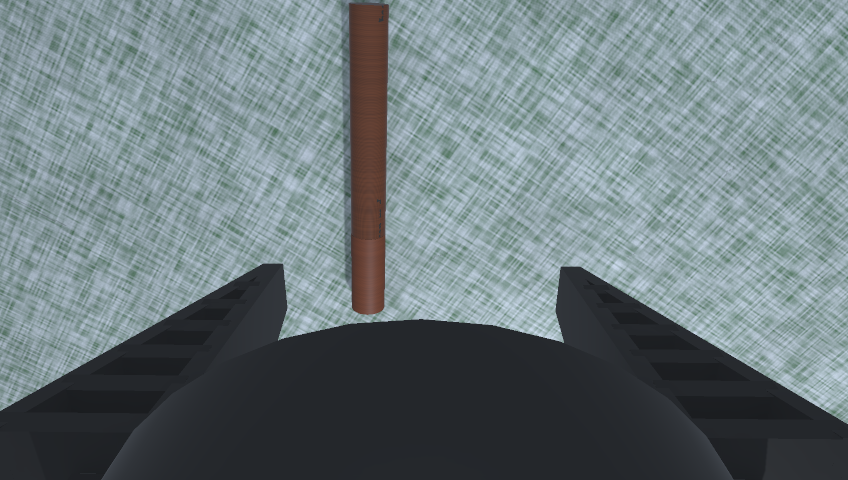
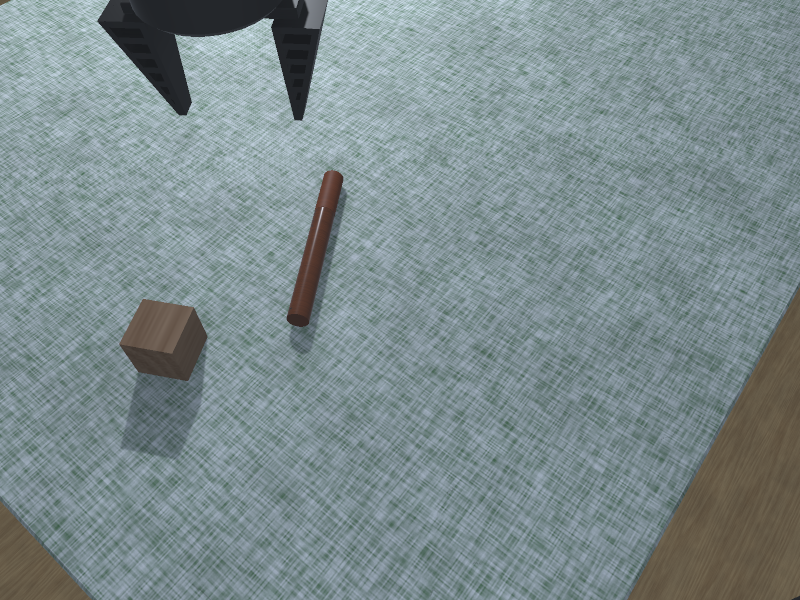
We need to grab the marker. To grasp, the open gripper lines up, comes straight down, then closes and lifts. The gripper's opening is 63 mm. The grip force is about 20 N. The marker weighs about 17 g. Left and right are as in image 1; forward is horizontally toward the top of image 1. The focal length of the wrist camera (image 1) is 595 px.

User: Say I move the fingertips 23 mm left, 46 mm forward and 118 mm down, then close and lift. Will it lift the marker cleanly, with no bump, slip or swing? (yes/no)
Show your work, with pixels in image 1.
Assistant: Open fingertips: [278, 27] and [444, 29]
Their height above the table: 25 mm
Way in: clear.
Between the pads: nothing. They close 9 mm short of it.
Answer: no

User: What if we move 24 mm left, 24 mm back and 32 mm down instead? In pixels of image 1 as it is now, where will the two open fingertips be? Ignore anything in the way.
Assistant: [234, 304] and [446, 306]

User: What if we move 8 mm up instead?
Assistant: [277, 304] and [565, 307]

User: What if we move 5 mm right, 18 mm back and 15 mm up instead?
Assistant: [300, 389] and [585, 392]

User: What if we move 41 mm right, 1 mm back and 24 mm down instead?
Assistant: [457, 246] and [693, 249]
